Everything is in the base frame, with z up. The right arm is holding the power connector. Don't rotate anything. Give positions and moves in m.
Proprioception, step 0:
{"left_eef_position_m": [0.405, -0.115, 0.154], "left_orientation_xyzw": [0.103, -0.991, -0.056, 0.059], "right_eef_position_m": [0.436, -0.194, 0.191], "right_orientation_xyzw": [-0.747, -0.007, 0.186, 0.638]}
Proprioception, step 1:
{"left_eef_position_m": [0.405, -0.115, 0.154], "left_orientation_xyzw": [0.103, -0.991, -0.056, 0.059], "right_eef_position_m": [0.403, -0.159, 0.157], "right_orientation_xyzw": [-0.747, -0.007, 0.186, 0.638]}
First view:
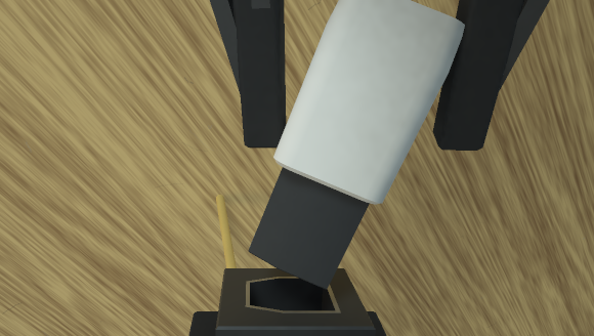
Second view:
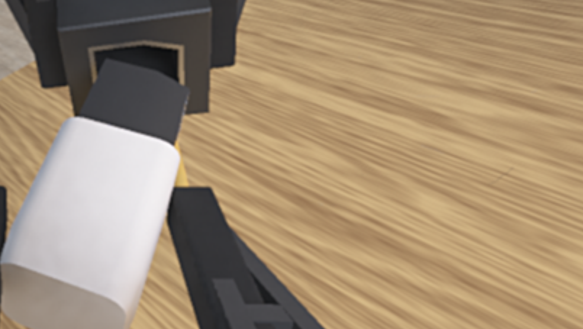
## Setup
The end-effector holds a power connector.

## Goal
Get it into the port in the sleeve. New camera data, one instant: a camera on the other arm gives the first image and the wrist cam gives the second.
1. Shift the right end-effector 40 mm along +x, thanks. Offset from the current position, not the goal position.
[0.040, 0.000, 0.000]

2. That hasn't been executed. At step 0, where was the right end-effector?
[0.436, -0.194, 0.191]
